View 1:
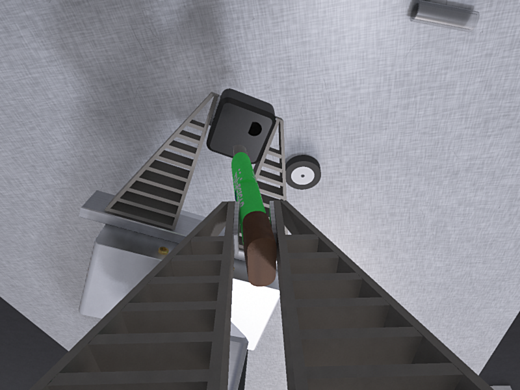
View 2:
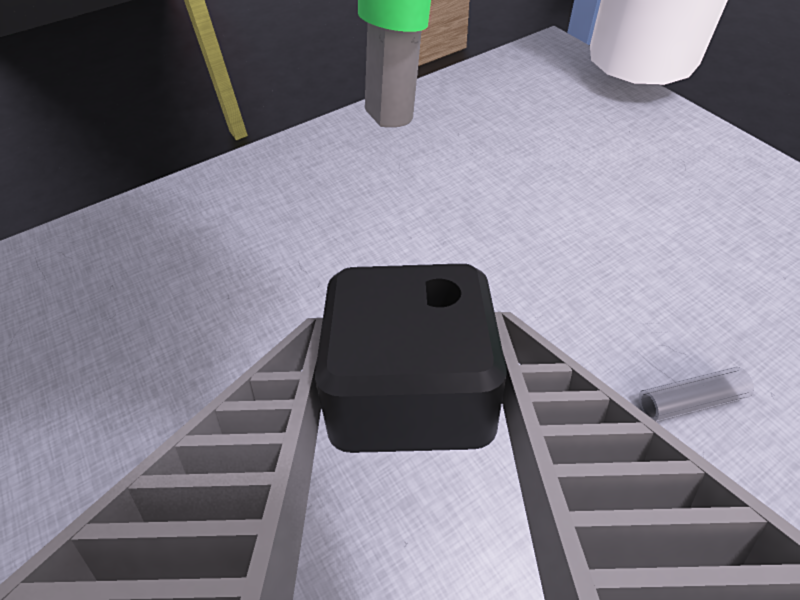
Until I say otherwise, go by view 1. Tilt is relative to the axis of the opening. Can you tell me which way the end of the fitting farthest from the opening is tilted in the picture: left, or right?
Right
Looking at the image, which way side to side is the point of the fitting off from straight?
Left
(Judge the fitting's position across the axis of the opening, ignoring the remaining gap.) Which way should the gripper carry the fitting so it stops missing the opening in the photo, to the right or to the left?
It should carry it to the right.
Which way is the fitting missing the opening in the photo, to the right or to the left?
It's missing it to the left.
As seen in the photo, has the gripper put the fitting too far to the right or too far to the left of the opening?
It has put it too far to the left.
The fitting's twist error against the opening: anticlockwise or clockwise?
The twist error is anticlockwise.
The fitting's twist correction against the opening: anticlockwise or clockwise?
The twist correction is clockwise.
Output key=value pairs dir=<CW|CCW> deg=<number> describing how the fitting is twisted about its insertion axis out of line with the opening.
dir=CCW deg=22
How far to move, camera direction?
2.0 mm away from the camera.
